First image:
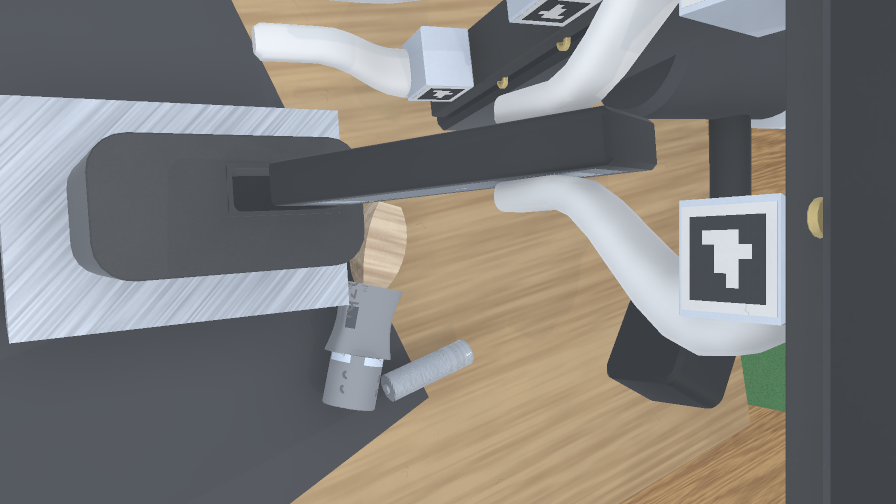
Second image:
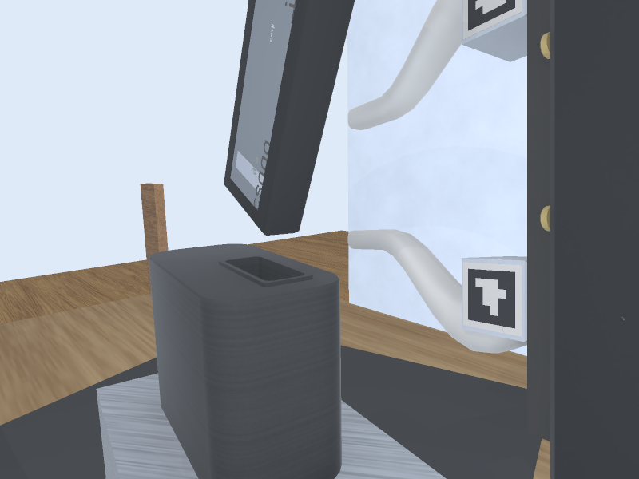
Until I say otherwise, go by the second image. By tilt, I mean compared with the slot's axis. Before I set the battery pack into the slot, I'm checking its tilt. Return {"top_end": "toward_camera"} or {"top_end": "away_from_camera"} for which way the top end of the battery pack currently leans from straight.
{"top_end": "toward_camera"}
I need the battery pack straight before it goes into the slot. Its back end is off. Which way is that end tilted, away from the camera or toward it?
Toward the camera.
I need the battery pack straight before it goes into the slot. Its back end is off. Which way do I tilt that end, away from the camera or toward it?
Away from the camera.
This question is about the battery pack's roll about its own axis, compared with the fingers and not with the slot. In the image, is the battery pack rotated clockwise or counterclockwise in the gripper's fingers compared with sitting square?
counterclockwise
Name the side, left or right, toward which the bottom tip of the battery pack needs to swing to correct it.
right
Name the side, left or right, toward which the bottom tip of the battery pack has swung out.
left
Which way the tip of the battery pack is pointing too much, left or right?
It points too much to the left.
